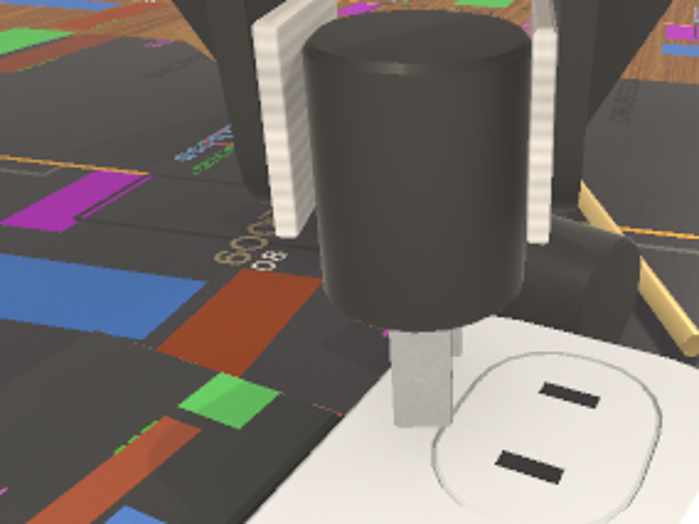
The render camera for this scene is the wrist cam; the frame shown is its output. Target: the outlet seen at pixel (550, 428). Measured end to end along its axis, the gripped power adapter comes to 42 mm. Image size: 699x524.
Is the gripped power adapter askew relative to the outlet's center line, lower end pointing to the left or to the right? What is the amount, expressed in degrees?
0°
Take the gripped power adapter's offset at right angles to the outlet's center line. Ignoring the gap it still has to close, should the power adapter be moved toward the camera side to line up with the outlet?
Yes
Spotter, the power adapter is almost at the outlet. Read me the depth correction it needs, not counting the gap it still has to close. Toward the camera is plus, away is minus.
+6 mm
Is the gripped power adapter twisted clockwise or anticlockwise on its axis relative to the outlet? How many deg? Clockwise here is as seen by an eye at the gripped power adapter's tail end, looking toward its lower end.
Anticlockwise, 22°
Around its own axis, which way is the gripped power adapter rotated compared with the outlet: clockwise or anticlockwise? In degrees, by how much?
Anticlockwise, 22°
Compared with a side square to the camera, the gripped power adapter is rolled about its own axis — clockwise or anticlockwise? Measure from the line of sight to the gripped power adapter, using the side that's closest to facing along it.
Clockwise
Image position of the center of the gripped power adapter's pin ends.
[430, 387]
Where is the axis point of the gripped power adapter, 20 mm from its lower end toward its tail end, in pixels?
[426, 237]
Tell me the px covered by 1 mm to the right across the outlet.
8.9
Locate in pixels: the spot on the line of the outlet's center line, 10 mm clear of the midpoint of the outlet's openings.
[554, 355]
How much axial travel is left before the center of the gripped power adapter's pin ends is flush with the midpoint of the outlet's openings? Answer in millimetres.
1 mm
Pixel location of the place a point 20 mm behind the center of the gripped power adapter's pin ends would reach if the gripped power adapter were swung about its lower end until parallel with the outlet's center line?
[426, 237]
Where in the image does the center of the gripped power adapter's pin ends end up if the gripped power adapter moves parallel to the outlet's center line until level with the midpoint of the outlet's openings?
[430, 393]
